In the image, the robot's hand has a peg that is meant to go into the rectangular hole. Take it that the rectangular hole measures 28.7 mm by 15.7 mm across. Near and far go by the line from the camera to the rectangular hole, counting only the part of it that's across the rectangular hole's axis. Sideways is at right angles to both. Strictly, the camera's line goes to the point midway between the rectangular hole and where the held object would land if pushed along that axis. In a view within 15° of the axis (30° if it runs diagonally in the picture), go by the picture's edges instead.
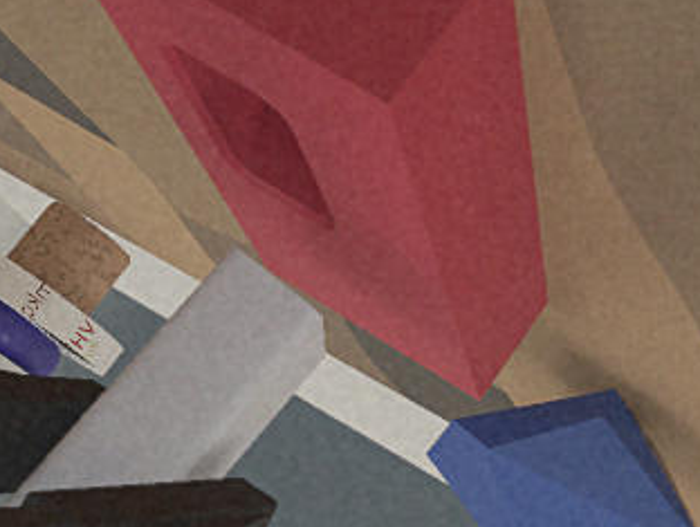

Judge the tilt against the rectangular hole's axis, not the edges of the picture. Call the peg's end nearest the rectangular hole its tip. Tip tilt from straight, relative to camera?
2° toward the camera.
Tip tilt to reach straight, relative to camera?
2° away from the camera.
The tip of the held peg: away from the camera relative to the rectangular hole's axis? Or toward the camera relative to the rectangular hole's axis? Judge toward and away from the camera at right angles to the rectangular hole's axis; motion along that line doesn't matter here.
away
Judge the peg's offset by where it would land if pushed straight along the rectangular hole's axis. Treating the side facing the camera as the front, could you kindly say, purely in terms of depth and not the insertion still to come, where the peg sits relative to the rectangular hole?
Behind it
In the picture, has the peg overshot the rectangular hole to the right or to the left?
It has overshot to the right.
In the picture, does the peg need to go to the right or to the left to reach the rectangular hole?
It needs to go to the left.
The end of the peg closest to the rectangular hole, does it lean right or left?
It leans right.
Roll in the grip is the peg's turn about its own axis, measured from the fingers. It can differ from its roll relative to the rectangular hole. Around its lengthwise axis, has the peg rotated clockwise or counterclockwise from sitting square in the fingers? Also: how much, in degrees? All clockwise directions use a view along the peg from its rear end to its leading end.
clockwise, 14°
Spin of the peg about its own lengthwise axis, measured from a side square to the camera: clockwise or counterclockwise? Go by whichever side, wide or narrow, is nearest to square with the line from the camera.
counterclockwise
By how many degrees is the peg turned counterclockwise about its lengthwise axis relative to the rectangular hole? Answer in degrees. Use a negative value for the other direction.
-14
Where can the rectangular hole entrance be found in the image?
[254, 144]
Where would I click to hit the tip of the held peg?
[282, 305]
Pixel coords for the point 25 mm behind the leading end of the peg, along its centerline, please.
[149, 460]
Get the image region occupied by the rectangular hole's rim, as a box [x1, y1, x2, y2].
[158, 39, 335, 233]
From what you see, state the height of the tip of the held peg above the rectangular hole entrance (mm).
10 mm
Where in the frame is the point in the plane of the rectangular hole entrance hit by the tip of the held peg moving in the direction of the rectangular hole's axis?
[330, 241]
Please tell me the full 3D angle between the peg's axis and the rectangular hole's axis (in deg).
4°
